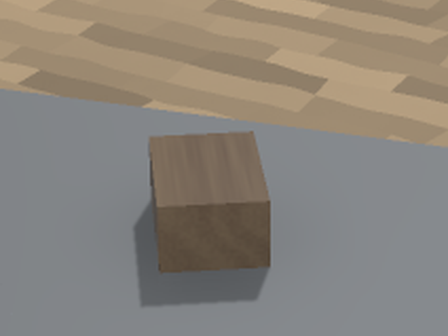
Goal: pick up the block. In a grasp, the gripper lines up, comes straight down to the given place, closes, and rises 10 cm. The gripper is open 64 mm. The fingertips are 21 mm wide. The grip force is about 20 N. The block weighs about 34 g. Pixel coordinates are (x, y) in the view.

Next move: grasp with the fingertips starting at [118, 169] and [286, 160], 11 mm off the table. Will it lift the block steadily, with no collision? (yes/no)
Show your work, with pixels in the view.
Way in: clear.
The fingers overlap it by 15 mm from their tips.
Width at the pads: 38 mm
Once gripped, the pads press on it head-on.
Weight: about 34 g
Center of mass: [207, 200], 26 mm horizontally from the middle of where it's gripped
The pads can hold that.
Answer: yes
